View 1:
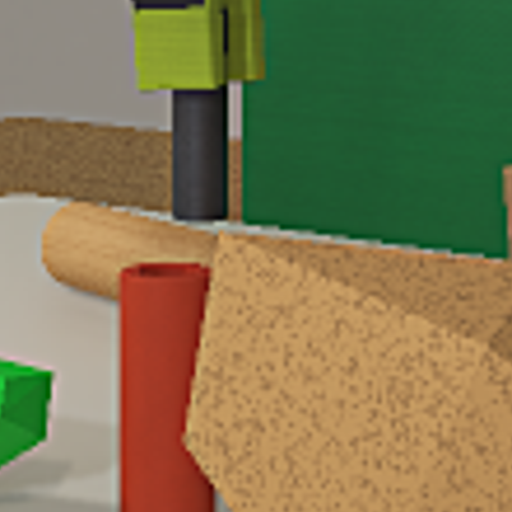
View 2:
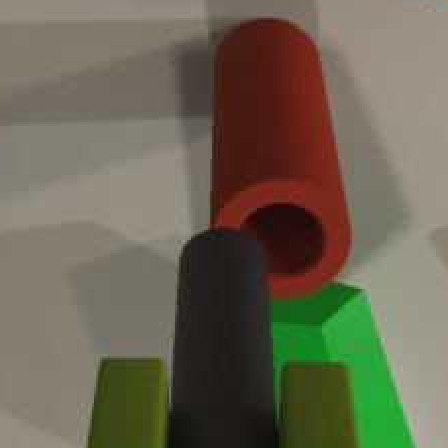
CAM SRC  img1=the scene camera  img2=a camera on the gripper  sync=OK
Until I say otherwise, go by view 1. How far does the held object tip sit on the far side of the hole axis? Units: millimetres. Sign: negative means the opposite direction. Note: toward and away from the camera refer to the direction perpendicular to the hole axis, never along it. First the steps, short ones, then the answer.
View 1: leading end at (199, 217), hole at (168, 270)
View 2: leading end at (223, 265), hole at (280, 240)
Let g be the gap along the axis, d the offset away from view 1's camera, and s the offset to the right in view 1
s ≈ 6.6 mm
In view 1 it looks 11.3 mm out along the axis: 0.98 g + 0.19 d = 11.3
In view 2 it looks -8.0 mm across the axis (right is positive): -0.93 d - 0.37 s = -8.0
Solving: g = 10.4 mm, d = 6.0 mm
Answer: 6.0
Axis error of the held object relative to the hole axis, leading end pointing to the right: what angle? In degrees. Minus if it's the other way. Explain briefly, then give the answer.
Leading end at (199, 217)
20 mm back along its center line: (199, 125)
If it were straight, that would be at (199, 125)
The difference has a component of 0.0 px to the right
At about 4.62 px/mm, that's 0.0 / 4.62 = 0.0 mm
Its tail end leans asin(0.0 / 20) = 0° that way
Answer: 0
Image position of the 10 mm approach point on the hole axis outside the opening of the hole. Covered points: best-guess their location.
(168, 224)
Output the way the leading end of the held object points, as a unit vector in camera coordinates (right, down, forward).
[-0.01, 1.00, 0.08]
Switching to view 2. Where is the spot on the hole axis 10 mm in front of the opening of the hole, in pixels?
(284, 283)
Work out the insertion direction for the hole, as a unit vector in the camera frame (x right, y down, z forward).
[0.02, -0.34, 0.94]
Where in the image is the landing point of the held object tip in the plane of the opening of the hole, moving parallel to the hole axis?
(223, 221)
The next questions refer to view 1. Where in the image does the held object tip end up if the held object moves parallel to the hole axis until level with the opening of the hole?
(199, 265)
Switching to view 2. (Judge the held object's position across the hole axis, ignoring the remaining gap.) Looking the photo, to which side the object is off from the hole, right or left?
Left
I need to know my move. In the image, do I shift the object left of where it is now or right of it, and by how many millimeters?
Right of it, 8.2 mm
